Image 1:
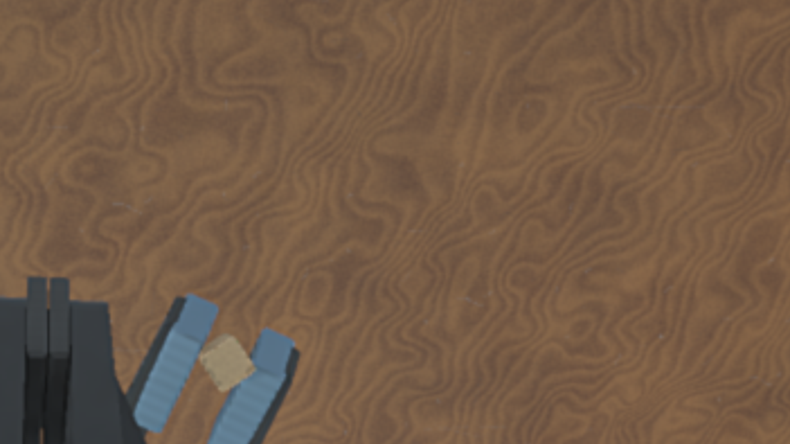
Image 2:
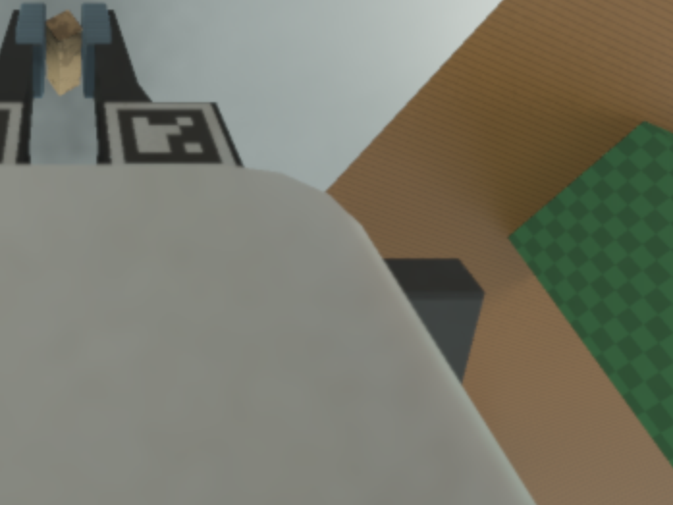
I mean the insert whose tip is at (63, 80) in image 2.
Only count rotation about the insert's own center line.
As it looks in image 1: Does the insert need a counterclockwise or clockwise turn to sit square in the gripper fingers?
Counterclockwise
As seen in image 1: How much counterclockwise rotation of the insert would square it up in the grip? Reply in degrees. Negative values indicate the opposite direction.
31
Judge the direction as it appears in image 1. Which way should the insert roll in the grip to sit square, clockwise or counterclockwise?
Counterclockwise
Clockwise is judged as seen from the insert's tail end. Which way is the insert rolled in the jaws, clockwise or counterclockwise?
Counterclockwise
